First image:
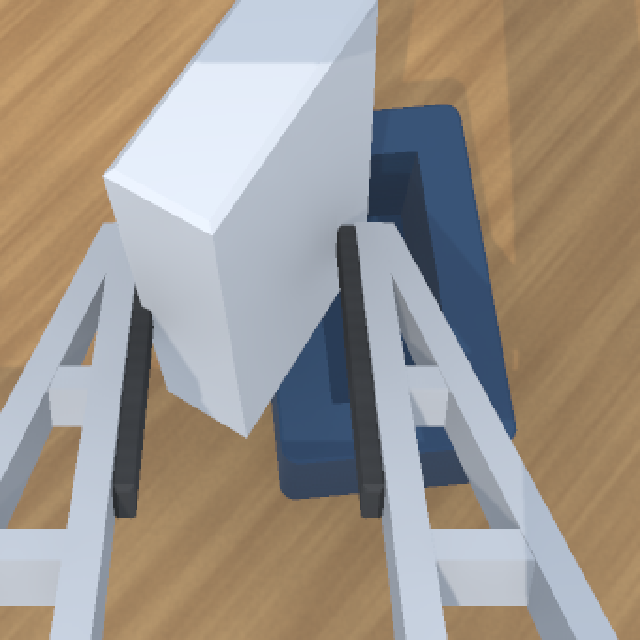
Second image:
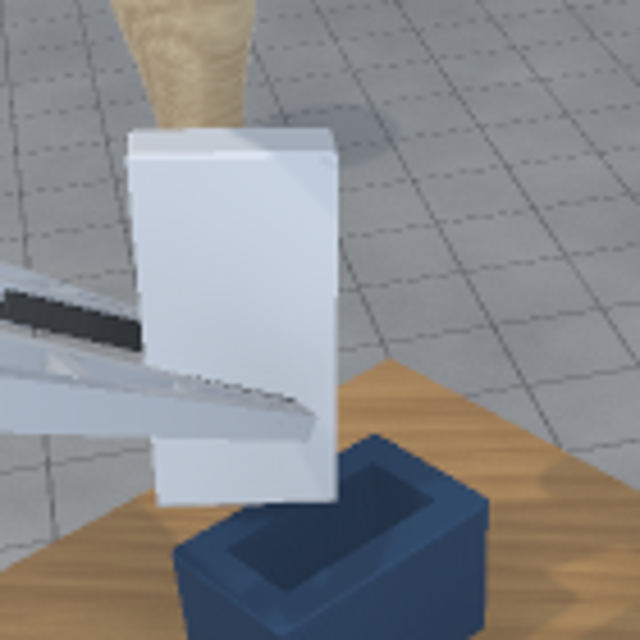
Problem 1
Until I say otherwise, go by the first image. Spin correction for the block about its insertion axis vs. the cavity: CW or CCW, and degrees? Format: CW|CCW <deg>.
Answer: CCW 37
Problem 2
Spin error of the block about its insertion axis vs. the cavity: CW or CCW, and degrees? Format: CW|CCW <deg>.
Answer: CW 37
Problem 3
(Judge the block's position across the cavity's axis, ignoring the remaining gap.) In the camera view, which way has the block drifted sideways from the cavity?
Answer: To the left
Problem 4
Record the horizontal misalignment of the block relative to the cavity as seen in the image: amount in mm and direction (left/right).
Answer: 12.5 mm left
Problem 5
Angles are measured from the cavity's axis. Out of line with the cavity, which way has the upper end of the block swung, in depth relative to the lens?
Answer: Away from the lens
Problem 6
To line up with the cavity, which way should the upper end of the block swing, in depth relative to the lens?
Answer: Toward the lens
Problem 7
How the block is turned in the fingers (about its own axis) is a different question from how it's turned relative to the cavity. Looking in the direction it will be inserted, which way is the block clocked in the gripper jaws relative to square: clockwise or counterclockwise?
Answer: Clockwise
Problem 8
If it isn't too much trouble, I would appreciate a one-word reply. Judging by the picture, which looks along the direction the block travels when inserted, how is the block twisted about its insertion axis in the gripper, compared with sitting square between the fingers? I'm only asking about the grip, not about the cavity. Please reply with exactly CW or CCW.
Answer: CW
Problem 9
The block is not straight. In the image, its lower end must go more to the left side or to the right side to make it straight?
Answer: left
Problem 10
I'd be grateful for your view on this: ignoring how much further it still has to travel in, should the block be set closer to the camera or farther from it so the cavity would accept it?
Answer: farther
